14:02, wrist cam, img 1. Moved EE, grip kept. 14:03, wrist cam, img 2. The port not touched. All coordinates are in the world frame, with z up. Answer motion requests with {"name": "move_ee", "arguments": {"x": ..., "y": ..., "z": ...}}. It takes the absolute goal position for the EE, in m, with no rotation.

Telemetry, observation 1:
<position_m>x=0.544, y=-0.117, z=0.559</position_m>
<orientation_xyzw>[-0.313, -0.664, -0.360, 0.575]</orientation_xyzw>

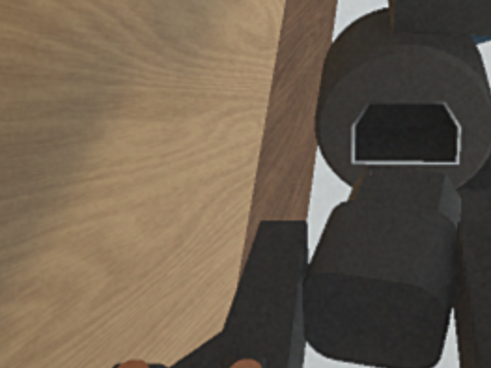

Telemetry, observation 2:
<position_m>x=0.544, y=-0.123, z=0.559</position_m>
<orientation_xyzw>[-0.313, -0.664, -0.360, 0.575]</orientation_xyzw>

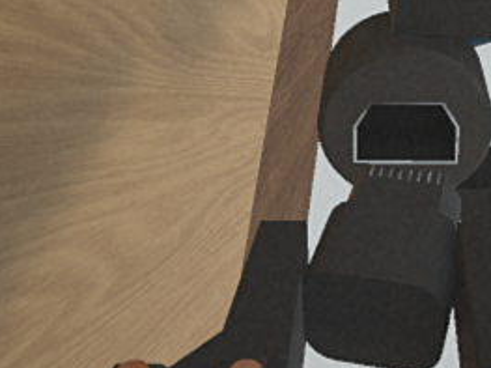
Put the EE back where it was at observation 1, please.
{"name": "move_ee", "arguments": {"x": 0.544, "y": -0.117, "z": 0.559}}
